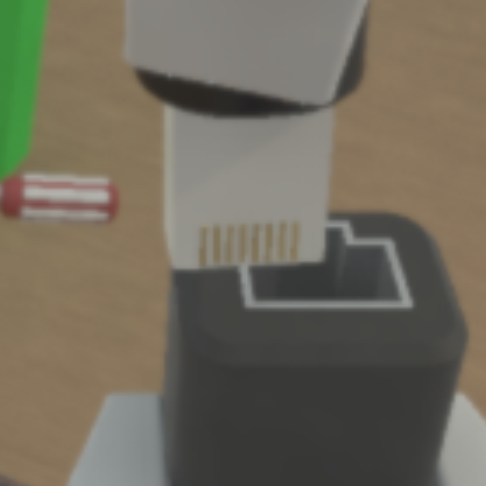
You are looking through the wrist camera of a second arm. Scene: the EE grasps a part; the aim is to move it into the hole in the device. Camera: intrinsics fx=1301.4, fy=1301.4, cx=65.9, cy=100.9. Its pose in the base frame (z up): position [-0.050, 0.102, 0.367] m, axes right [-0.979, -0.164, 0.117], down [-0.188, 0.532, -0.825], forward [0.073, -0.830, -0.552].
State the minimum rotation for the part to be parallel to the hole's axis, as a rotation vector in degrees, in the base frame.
[-6, -3, 1]
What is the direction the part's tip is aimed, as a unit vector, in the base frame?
[-0.16, 0.08, -0.98]
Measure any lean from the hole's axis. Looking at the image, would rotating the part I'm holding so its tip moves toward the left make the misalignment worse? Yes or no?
No
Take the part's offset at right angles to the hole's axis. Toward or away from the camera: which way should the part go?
Away from the camera
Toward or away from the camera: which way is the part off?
Toward the camera
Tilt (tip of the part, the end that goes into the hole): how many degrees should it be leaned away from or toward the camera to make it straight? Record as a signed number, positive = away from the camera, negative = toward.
6°
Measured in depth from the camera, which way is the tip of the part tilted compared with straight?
Toward the camera
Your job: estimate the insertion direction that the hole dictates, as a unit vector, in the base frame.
[-0.11, -0.03, -0.99]
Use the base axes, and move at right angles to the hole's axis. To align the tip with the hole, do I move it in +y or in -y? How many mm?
5.2 mm -y
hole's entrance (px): [321, 272]
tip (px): [241, 243]
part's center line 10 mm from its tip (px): [245, 133]
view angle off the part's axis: 56°
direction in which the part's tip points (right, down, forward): [0.03, 0.88, 0.47]
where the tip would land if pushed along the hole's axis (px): [235, 305]
